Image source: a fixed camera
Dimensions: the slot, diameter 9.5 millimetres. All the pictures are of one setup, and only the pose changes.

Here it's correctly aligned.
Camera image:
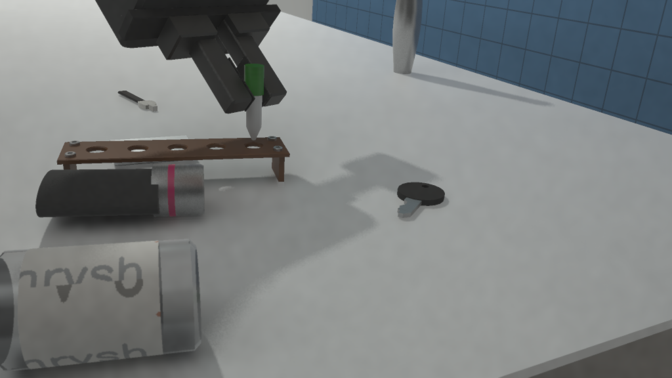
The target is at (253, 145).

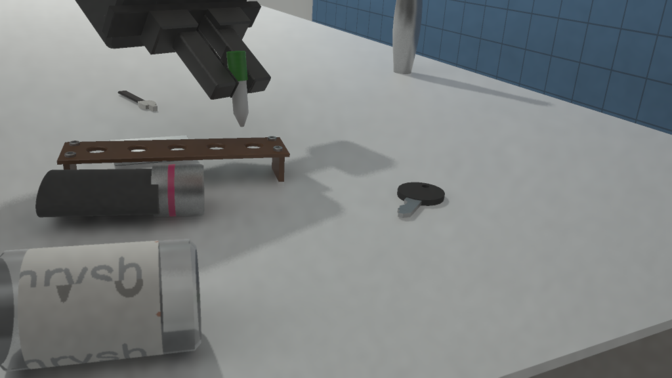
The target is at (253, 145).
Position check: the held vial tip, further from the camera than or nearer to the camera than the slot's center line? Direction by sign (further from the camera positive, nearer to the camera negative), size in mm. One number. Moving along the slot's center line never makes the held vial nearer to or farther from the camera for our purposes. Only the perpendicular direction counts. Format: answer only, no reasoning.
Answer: 7.2
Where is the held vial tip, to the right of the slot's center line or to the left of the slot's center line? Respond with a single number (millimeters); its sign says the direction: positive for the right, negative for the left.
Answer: -6.2
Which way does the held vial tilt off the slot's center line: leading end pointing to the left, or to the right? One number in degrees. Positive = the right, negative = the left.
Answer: 5
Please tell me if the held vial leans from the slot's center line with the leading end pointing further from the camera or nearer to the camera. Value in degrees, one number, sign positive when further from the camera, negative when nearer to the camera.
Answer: -5
